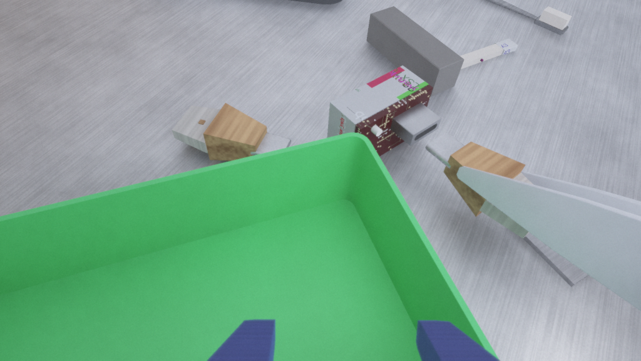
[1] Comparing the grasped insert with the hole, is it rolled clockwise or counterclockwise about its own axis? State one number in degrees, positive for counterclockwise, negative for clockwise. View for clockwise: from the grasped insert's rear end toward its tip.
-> 0.0
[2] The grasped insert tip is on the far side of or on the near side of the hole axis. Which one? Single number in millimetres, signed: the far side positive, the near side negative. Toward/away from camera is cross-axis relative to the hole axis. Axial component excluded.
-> 0.1
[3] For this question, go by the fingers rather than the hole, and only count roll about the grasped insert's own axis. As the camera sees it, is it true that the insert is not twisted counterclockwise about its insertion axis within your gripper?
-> No
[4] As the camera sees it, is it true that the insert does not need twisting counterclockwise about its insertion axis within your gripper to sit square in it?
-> Yes
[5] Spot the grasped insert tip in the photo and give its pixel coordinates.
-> [436, 140]
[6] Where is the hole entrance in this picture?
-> [425, 132]
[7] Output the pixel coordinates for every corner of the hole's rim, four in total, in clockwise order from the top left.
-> [415, 136], [437, 122], [435, 128], [413, 141]
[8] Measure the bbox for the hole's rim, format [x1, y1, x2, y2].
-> [413, 122, 437, 141]
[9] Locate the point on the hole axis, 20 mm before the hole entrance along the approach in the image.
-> [452, 153]
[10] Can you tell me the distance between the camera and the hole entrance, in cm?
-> 25.0 cm
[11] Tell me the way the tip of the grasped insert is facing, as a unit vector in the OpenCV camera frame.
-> [-0.61, -0.63, 0.47]
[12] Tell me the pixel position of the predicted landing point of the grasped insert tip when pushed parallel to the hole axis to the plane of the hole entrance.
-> [426, 132]
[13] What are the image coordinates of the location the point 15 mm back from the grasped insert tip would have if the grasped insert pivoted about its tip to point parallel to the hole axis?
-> [456, 156]
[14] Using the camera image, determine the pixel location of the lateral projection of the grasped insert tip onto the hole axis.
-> [436, 140]
